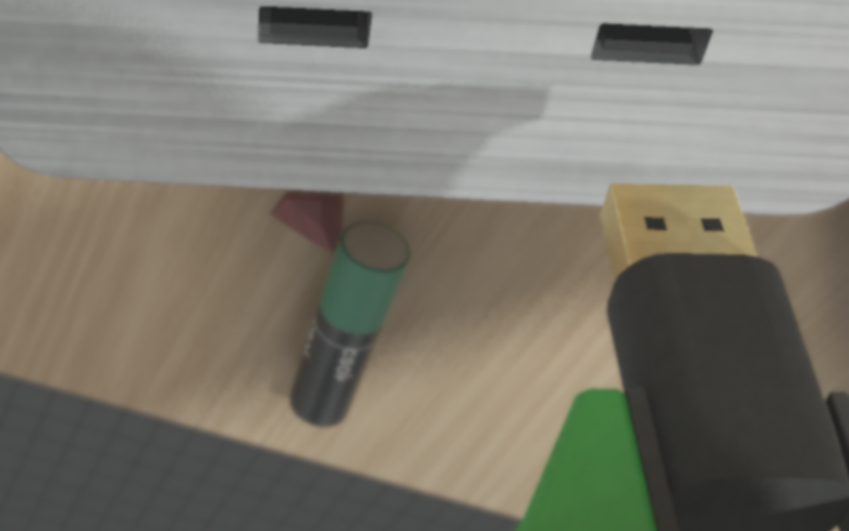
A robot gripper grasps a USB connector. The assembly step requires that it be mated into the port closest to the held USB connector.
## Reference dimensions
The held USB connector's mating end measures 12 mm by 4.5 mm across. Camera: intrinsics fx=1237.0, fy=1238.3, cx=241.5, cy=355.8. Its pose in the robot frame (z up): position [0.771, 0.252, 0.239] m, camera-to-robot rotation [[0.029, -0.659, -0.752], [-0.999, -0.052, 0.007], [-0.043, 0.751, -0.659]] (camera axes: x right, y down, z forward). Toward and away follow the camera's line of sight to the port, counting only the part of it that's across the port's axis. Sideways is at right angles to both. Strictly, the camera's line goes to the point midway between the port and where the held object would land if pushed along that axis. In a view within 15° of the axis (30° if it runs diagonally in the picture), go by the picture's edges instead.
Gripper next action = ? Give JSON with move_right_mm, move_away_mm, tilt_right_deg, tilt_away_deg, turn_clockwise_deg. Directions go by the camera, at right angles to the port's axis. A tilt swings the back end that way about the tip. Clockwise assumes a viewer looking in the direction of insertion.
{"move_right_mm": 2.8, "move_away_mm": -0.8, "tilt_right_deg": 0, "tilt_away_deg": -2, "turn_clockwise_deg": 1}
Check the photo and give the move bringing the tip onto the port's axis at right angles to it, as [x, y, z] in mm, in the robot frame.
[2.0, -2.1, 0.0]
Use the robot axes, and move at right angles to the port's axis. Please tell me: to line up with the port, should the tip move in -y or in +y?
-y
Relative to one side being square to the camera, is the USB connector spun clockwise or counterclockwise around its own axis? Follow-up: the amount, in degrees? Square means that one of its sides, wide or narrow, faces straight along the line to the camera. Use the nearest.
clockwise, 25°
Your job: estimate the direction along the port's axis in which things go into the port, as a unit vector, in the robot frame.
[0.00, 0.00, -1.00]
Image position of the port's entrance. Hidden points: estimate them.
(651,44)
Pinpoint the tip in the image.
(665,199)
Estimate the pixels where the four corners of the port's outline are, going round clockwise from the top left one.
(599,22), (715,28), (701,65), (588,60)
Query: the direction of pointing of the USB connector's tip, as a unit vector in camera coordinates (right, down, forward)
[0.03, -0.77, 0.64]
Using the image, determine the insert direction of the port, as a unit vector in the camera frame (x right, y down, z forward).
[0.04, -0.75, 0.66]
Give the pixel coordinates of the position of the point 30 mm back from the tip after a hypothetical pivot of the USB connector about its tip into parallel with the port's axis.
(732,445)
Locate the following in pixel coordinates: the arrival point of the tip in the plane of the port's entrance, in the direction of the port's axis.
(627,58)
